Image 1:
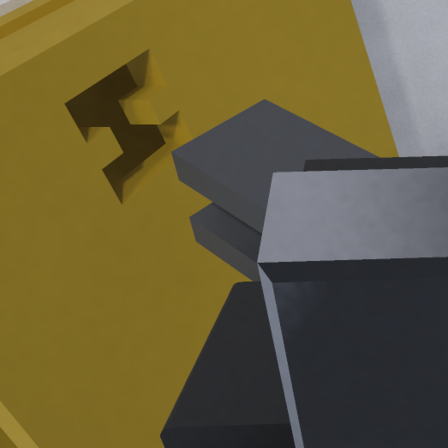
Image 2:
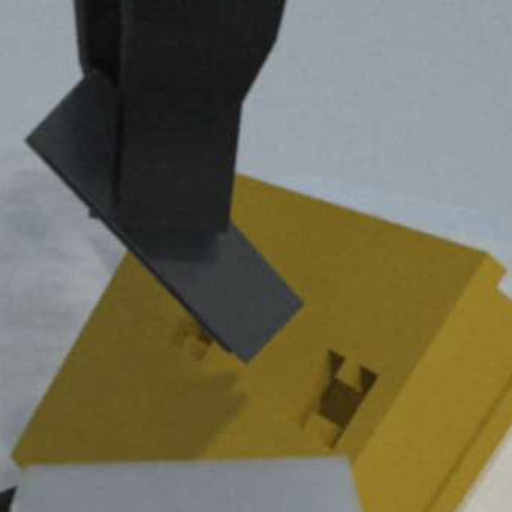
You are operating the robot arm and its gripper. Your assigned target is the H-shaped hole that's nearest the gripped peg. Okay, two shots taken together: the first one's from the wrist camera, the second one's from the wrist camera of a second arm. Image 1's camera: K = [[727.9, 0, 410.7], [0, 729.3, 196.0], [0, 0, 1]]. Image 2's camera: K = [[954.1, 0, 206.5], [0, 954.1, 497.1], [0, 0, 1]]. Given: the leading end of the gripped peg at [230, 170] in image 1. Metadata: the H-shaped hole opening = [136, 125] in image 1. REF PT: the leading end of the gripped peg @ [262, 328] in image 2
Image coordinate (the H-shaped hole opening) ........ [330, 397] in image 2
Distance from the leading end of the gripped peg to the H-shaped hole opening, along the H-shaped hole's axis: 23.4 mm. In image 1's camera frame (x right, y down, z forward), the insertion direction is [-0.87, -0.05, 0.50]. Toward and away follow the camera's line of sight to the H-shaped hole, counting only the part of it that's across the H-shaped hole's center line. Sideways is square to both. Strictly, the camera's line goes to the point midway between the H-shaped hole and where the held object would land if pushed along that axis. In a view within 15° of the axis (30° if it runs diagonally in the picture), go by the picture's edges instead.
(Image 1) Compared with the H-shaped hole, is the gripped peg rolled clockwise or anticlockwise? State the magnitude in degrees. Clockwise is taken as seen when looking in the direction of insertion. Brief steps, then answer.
Across its tip, its midline runs from [184, 199] to [272, 144]
Matched to the H-shaped hole, that would run from [184, 200] to [271, 143]
So it's rolled about 1° clockwise
Answer: 1° clockwise
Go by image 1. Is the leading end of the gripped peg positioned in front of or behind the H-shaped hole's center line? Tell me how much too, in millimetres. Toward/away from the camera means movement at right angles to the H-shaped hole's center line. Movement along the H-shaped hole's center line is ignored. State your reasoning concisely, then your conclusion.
Image 1: tip at [230, 170], H-shaped hole at [136, 125]
Image 2: tip at [262, 328], H-shaped hole at [330, 397]
Let g be the gap along the axis, d the offset away from image 1's camera, and s the offset downward in image 1
s ≈ 6.9 mm
In image 1 it looks 13.5 mm out along the axis: 0.64 g + 0.77 d - 0.03 s = 13.5
In image 2 it looks -5.0 mm across the axis (down is positive): 0.85 d - 0.53 s = -5.0
Solving: g = 23.3 mm, d = -1.6 mm
Answer: 1.6 mm in front
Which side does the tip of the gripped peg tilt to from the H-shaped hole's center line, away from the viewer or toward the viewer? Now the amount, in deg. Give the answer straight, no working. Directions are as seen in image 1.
3° away
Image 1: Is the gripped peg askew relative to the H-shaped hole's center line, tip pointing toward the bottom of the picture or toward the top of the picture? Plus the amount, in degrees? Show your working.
Tip at [230, 170]
10 mm back along its center line: [273, 196]
If it were straight, that would be at [280, 172]
The difference has a component of 24.0 px toward the bottom of the picture
At about 6.74 px/mm, that's 24.0 / 6.74 = 3.6 mm
Its tail end leans asin(3.6 / 10) = 21° that way, so its tip points toward the top of the picture
Answer: 21° up
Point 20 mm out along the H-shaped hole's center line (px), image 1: [221, 126]
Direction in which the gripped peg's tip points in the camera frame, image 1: [-0.77, -0.41, 0.49]
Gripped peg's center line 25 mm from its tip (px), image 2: [185, 244]
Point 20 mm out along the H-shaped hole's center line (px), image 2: [272, 361]
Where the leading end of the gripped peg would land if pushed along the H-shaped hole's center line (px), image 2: [329, 372]
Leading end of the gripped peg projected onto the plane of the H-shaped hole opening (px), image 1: [128, 165]
